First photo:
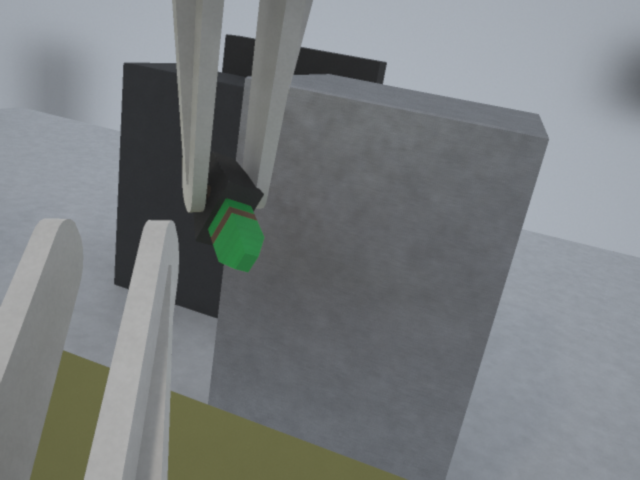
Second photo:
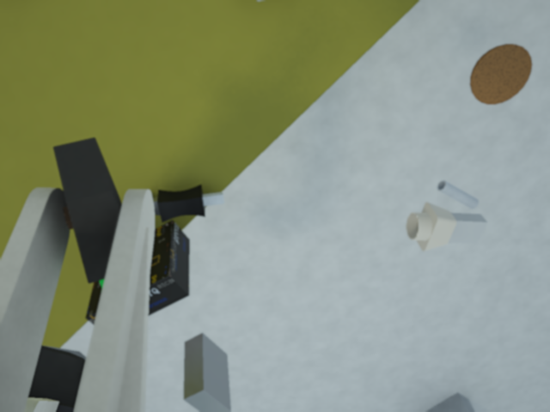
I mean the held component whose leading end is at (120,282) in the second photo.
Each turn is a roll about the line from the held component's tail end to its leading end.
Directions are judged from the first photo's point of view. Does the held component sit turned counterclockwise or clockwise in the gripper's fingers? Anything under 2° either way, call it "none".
clockwise
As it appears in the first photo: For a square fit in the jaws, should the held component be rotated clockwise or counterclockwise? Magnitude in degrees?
counterclockwise, 22.5°
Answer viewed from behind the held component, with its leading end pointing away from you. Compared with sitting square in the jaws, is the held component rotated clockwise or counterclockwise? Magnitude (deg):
counterclockwise, 22.5°
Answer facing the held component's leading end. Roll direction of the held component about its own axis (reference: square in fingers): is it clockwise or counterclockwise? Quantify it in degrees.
clockwise, 22.5°
